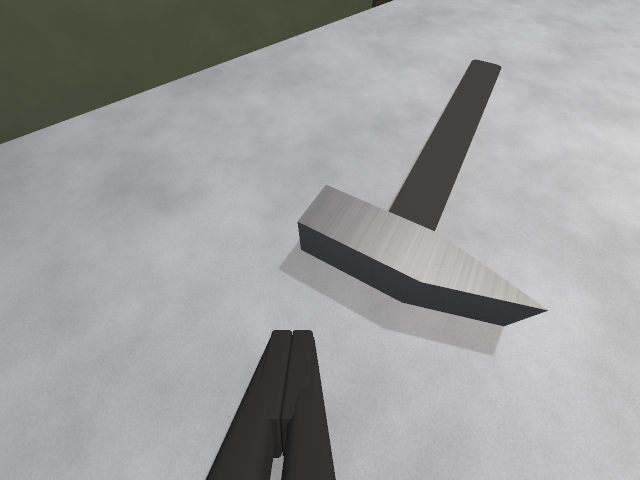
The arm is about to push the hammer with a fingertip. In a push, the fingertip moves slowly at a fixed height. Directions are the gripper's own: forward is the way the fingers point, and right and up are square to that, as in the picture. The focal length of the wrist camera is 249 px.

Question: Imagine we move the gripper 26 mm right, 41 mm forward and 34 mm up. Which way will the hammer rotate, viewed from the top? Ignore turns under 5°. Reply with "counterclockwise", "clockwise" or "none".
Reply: clockwise

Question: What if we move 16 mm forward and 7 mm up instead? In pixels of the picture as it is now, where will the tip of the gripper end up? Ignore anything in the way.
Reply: [295, 307]

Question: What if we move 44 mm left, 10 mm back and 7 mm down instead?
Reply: [169, 380]
